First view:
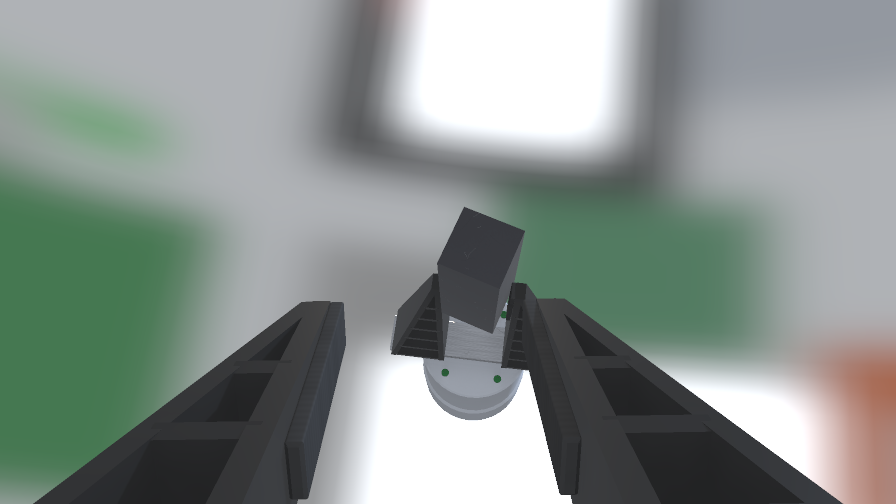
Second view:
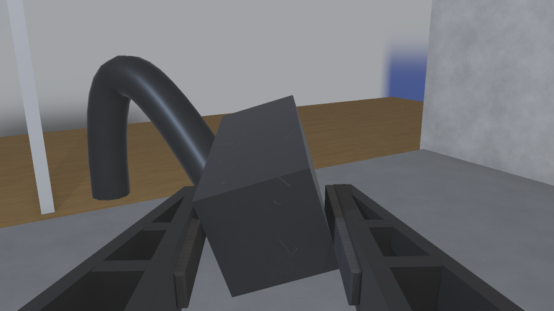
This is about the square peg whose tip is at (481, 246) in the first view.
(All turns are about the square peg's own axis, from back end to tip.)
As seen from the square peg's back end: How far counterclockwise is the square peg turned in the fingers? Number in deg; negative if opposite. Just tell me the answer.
17
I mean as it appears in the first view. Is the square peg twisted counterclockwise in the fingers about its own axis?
no
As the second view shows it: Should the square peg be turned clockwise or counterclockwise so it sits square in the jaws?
clockwise
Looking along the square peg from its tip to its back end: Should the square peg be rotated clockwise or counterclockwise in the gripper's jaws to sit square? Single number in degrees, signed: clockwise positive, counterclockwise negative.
-17
